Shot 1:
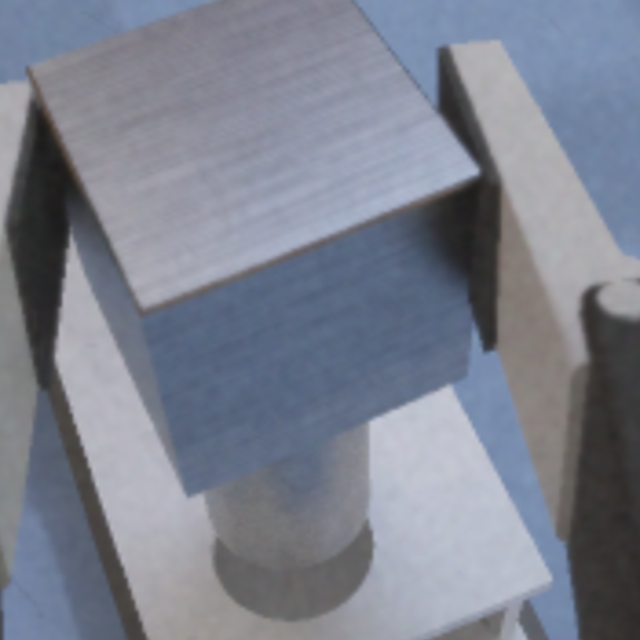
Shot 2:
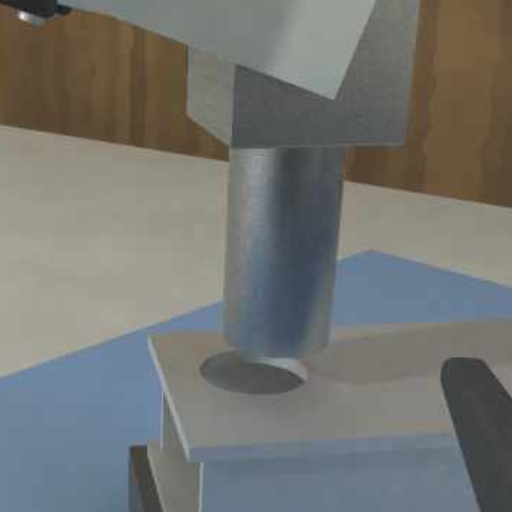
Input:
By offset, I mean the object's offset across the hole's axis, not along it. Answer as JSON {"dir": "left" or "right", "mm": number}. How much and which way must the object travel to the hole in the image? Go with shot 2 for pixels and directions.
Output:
{"dir": "left", "mm": 5}
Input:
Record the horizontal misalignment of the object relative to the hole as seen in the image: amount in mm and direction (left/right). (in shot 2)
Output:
5 mm right
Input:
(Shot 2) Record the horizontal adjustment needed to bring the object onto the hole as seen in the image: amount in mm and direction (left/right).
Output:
5 mm left
